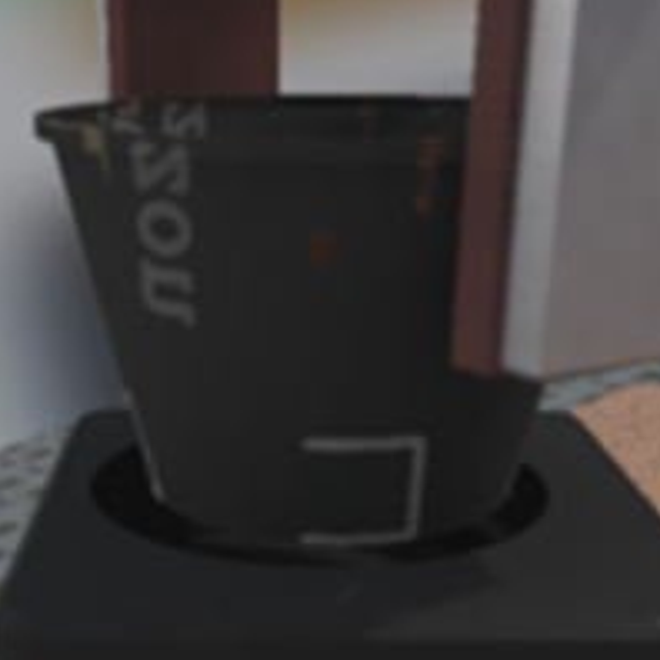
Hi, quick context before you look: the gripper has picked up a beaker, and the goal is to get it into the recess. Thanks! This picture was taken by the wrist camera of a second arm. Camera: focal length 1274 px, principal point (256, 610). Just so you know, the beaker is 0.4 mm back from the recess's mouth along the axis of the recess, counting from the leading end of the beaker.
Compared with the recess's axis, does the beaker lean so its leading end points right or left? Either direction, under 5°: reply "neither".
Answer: neither
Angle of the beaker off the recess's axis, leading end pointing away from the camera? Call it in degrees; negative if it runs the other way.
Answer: 1
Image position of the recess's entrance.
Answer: (318, 480)
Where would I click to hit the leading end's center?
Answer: (329, 477)
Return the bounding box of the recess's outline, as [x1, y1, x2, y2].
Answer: [89, 417, 549, 567]
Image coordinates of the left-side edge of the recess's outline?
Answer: (93, 475)
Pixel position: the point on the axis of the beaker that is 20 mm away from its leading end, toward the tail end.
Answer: (333, 313)
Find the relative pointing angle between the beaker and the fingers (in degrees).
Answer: 1
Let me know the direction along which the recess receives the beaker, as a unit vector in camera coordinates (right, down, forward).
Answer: [0.00, 0.91, 0.42]
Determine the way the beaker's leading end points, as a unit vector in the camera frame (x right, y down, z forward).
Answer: [0.00, 0.90, 0.43]
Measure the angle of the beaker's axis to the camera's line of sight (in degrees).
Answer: 71
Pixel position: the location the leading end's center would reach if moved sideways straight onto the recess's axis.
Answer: (318, 477)
